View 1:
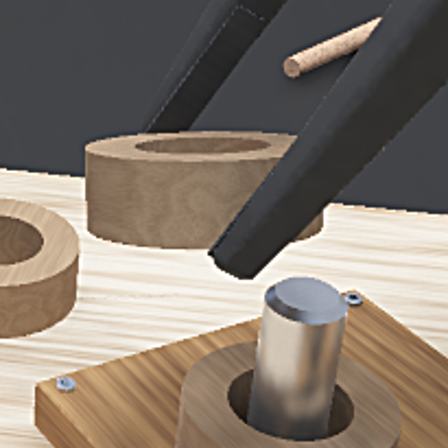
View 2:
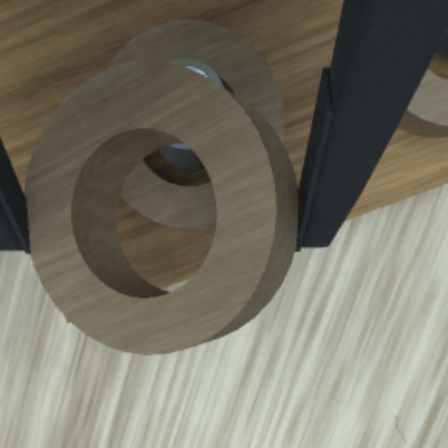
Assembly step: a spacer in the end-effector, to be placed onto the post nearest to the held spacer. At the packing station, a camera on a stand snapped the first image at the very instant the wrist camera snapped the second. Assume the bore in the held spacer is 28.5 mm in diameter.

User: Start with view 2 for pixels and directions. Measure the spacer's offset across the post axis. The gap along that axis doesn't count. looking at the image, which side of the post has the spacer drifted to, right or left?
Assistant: left

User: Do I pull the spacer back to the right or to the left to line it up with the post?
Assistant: right

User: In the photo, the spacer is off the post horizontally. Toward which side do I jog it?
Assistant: The right side

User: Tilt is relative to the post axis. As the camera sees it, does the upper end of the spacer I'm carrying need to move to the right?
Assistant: Yes

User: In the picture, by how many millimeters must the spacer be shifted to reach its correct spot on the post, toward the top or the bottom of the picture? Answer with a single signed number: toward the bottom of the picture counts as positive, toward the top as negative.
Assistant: -25.1 mm

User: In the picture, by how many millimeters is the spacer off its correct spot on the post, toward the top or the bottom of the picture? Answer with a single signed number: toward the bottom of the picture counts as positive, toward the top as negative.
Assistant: +25.1 mm
